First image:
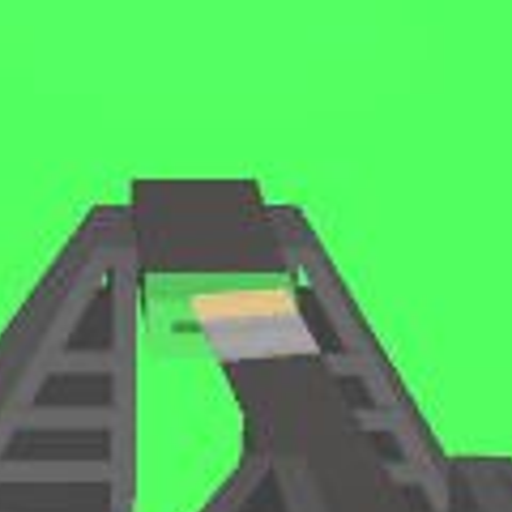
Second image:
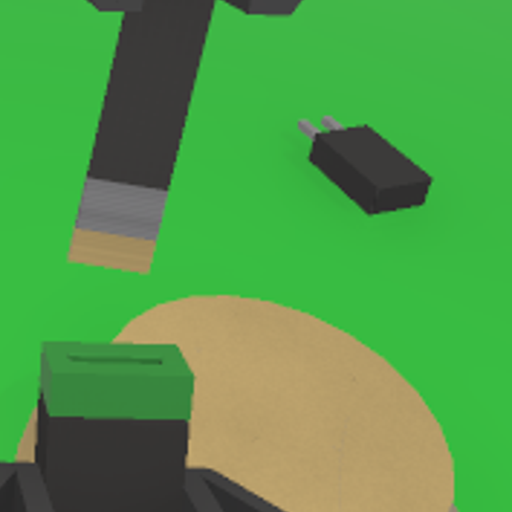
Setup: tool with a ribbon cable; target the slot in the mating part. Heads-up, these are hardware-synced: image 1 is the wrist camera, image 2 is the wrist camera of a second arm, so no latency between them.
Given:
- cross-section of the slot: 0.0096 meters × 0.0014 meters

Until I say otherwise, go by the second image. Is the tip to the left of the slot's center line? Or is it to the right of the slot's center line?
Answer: Left

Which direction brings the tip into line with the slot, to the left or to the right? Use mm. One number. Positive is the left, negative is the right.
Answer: -2

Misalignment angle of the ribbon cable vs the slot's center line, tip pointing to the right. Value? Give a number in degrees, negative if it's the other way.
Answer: -8

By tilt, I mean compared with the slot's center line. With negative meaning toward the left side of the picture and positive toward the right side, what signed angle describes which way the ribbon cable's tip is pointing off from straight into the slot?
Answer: -8°

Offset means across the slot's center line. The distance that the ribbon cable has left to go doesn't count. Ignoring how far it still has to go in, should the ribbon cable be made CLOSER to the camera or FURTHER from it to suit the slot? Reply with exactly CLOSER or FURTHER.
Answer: CLOSER

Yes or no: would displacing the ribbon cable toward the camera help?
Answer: Yes

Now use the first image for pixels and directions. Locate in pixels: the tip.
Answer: (238, 296)

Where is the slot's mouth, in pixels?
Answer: (222, 329)

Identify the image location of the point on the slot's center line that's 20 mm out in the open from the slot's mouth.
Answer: (252, 459)

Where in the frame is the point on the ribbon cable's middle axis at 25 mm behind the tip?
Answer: (328, 473)

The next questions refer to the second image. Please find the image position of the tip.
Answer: (107, 265)

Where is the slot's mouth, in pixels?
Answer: (116, 358)

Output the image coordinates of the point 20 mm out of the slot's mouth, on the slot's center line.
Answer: (130, 179)

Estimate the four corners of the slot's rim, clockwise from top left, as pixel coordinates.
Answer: (69, 353), (159, 356), (163, 362), (71, 360)

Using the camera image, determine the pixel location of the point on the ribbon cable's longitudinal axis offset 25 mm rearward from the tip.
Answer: (158, 53)

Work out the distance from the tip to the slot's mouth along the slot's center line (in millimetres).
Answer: 7 mm

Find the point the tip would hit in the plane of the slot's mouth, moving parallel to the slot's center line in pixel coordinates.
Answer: (103, 322)

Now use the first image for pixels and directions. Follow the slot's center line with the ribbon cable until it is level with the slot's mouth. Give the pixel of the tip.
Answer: (228, 258)

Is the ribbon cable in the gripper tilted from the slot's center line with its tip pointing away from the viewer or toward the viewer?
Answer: Toward
